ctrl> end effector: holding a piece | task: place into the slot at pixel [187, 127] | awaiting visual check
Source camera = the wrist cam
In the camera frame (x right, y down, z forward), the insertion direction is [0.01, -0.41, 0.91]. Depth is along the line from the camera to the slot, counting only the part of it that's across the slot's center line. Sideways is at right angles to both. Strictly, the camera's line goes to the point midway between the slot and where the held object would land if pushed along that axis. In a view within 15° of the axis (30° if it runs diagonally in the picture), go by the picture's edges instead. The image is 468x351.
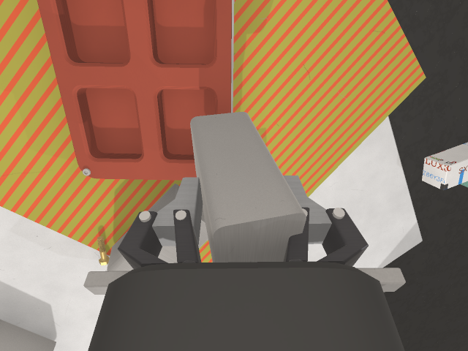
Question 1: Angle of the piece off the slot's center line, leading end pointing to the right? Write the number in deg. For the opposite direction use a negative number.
-19

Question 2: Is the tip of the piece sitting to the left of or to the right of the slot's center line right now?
Right

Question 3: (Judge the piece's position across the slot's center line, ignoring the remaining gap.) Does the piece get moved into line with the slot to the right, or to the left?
left

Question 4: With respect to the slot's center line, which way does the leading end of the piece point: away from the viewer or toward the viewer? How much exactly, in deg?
9° toward

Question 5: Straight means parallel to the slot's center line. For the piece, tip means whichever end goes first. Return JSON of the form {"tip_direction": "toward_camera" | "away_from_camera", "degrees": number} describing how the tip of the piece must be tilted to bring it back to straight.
{"tip_direction": "away_from_camera", "degrees": 9}
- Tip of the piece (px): (221, 146)
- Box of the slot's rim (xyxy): [155, 89, 215, 161]
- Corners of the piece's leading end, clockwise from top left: (189, 117), (249, 110), (246, 170), (196, 177)
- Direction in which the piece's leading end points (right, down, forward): [-0.22, -0.64, 0.74]
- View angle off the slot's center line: 17°
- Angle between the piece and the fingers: 15°
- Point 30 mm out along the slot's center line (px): (177, 140)
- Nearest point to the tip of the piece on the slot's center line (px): (184, 131)
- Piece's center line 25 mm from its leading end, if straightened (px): (218, 161)
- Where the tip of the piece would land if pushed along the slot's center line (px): (222, 141)
